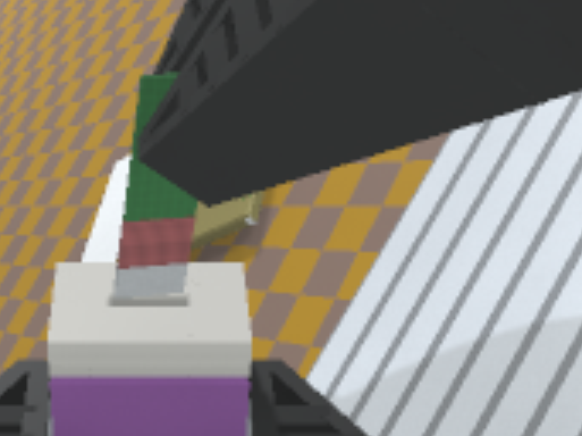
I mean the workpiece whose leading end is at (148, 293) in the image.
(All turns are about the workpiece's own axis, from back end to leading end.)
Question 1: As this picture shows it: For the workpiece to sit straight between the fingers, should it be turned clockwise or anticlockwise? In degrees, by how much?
17.6° clockwise
